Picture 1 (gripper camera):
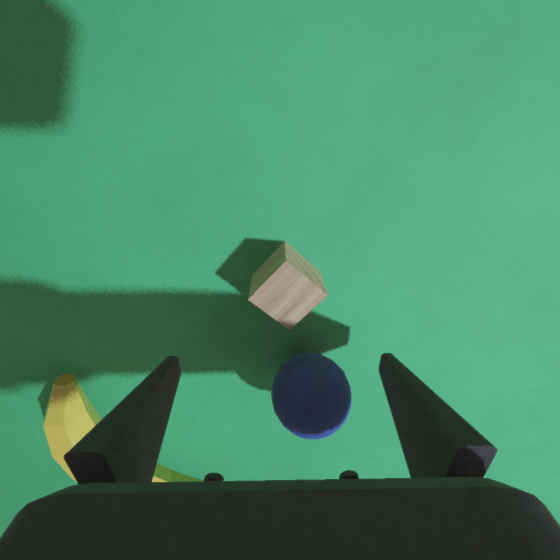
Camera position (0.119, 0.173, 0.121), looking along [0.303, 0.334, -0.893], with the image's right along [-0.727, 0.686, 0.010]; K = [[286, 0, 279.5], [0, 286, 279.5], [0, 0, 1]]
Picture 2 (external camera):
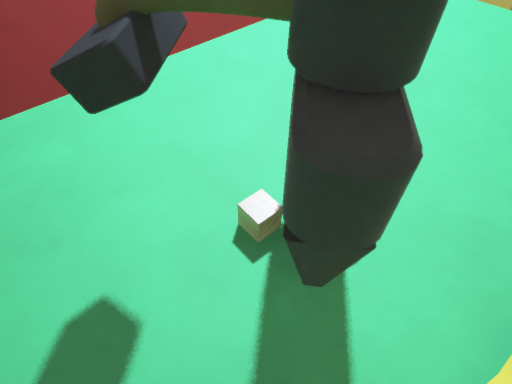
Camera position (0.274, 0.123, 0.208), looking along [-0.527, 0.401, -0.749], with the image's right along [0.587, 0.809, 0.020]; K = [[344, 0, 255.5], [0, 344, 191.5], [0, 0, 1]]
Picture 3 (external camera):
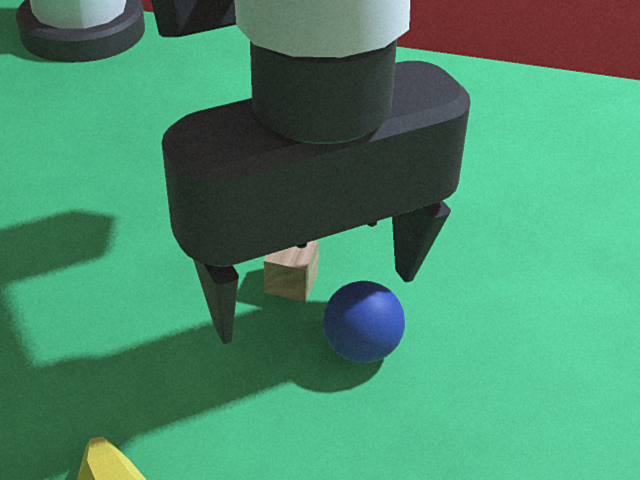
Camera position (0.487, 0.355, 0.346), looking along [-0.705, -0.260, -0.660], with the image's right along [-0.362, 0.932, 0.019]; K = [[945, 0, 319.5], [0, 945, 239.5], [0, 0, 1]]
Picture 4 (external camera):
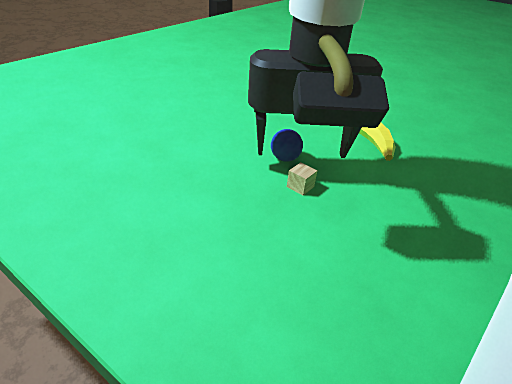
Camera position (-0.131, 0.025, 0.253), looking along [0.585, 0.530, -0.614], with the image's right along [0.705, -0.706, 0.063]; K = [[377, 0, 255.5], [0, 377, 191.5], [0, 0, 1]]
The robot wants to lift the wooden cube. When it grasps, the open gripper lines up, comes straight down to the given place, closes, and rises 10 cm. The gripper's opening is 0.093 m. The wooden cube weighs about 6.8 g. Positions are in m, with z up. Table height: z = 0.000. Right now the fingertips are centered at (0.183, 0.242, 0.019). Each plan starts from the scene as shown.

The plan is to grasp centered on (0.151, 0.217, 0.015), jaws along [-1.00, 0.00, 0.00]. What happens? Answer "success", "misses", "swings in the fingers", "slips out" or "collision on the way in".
success

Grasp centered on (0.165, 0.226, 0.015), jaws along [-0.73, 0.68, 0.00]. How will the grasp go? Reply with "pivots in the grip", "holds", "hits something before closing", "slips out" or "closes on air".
slips out

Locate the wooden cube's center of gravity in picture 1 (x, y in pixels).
(286, 284)

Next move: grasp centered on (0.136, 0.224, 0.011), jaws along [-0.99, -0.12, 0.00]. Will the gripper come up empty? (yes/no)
no

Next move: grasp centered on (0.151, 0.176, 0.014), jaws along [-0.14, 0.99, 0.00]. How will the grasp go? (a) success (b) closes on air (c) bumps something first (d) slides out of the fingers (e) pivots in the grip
c

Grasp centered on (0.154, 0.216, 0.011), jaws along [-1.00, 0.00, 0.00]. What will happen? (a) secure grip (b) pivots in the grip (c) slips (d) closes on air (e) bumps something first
a

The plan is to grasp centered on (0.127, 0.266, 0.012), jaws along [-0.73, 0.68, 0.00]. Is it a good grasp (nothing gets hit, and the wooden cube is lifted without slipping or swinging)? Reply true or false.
false

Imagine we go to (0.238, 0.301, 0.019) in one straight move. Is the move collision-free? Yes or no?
Yes

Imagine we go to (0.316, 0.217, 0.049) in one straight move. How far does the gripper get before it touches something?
About 0.016 m

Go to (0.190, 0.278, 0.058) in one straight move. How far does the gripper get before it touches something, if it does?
All the way

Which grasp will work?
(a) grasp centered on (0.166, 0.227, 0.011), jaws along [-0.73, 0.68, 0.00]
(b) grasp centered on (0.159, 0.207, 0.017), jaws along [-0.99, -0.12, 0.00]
(b)

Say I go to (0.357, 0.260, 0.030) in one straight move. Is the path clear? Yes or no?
No

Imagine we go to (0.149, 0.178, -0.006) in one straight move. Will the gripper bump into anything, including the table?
Yes.

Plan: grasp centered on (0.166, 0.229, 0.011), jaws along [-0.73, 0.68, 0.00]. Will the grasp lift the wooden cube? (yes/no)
no

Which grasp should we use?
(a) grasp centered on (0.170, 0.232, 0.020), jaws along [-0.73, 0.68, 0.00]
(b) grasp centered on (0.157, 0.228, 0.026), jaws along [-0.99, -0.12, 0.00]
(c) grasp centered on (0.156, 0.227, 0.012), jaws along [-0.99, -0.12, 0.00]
(c)

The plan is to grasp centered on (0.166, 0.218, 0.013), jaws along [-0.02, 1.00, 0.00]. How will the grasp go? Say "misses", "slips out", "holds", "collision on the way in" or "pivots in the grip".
collision on the way in
